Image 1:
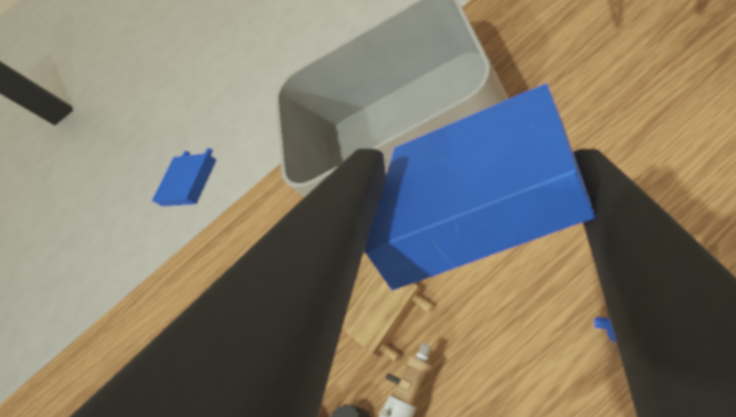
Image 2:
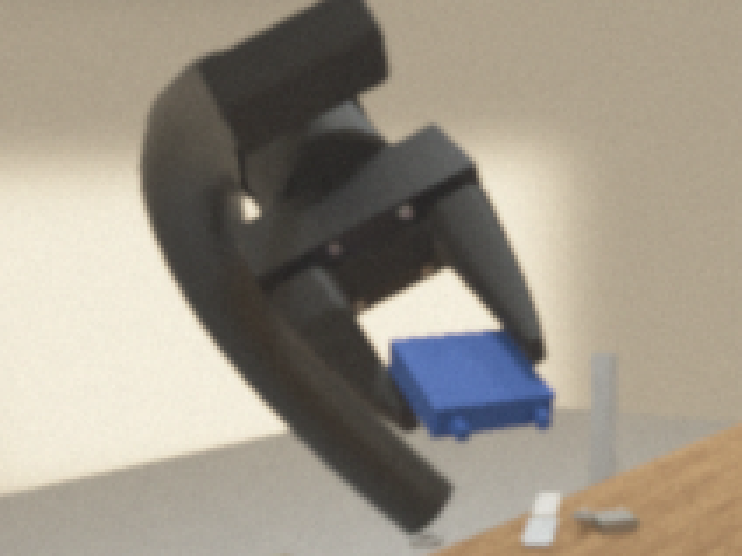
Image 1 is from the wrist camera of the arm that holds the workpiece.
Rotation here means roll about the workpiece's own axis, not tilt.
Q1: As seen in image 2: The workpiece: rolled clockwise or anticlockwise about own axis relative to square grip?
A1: clockwise
